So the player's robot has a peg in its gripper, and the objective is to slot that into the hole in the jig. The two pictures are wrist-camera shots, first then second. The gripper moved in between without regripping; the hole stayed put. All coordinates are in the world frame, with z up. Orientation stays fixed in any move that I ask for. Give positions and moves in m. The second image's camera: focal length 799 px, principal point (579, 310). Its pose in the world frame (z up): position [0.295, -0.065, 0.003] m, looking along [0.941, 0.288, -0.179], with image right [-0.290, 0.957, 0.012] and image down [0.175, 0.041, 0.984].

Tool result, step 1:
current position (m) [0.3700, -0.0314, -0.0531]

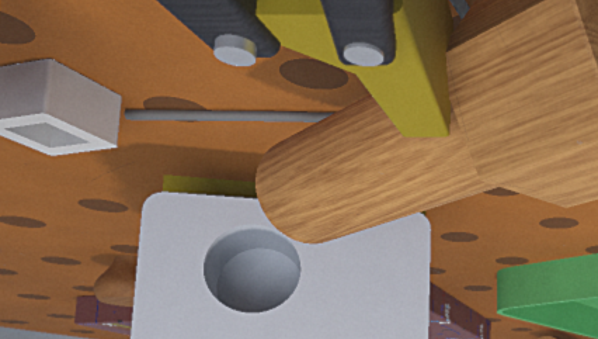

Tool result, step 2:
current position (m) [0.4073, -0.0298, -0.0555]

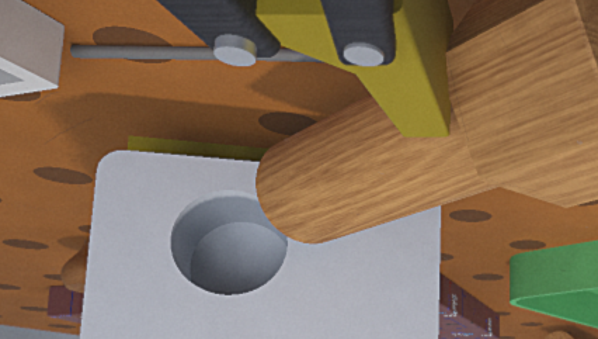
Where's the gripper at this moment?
[0.4073, -0.0298, -0.0555]
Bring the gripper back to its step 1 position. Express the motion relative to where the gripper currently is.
[-0.0373, -0.0016, 0.0024]
